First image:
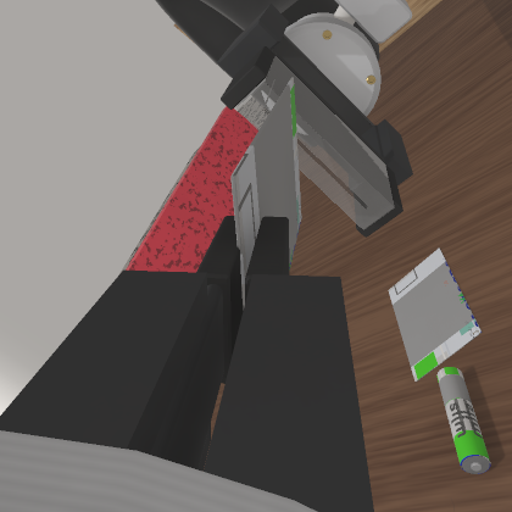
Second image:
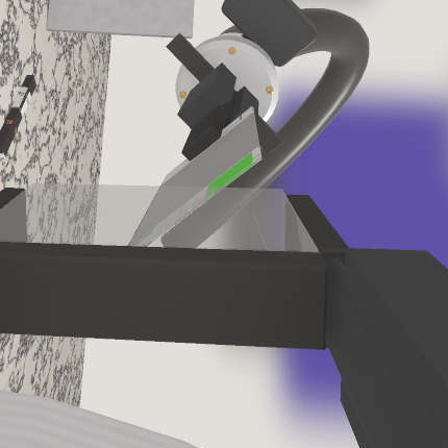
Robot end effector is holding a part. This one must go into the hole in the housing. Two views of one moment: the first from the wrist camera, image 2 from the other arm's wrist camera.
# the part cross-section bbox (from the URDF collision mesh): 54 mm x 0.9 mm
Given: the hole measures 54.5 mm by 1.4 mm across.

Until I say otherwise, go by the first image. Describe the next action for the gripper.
Swing the part's back end 3° to the right and 5° away from the viewer, pivoting on its tip. Turn it 41° anticlockwise, as seen from its back end. Shift the part 7 mm to the right and 4 mm away from the viewer. Then guide it straight in.
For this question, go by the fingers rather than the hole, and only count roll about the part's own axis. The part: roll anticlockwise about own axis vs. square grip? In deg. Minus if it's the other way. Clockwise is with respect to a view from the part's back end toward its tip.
3
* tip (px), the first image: (296, 150)
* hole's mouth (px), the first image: (316, 159)
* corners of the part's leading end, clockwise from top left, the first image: (291, 81), (294, 81), (301, 214), (299, 214)
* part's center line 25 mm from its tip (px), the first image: (287, 178)
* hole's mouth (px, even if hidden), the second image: (154, 212)
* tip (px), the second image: (185, 215)
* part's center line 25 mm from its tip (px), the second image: (195, 185)
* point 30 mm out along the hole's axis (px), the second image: (163, 179)
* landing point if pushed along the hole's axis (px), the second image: (185, 219)
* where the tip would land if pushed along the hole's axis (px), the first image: (297, 147)
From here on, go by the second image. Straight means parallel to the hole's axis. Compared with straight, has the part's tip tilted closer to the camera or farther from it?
Farther from the camera.
